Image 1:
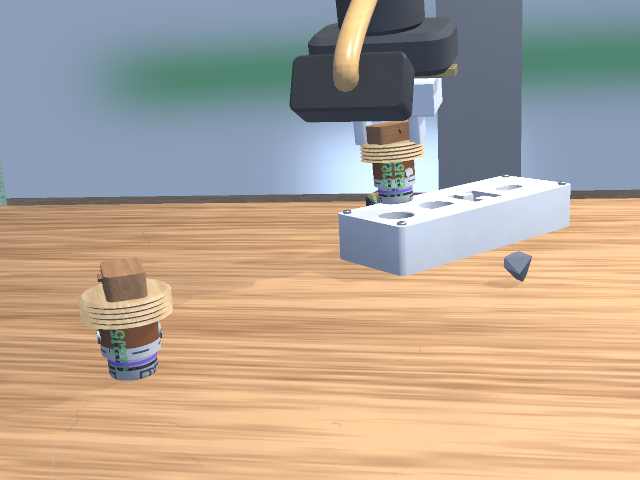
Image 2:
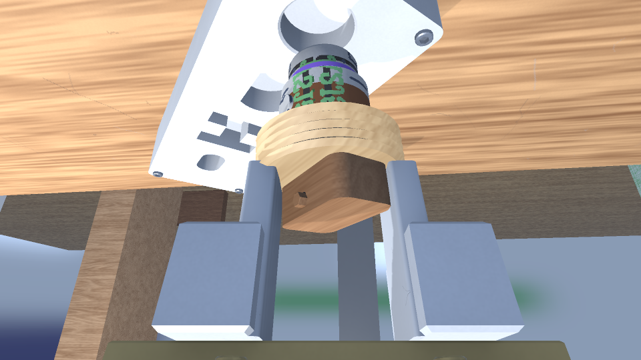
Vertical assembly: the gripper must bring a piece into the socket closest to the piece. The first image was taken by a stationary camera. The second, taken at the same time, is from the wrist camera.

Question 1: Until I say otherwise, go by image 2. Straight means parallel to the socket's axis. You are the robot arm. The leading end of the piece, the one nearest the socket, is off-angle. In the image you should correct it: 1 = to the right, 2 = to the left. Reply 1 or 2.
1
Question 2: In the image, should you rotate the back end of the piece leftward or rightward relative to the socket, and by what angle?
Leftward, 3°
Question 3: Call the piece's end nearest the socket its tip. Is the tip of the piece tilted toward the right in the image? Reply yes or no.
no
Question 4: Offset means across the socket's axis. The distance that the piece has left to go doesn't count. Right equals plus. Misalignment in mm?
1.7 mm
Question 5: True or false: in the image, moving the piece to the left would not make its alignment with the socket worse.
True
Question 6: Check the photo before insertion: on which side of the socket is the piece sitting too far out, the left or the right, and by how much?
The right, 1.7 mm
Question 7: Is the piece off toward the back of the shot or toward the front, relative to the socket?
Toward the back
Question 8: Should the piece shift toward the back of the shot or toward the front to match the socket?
Toward the front
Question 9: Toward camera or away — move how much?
9.2 mm toward the camera.
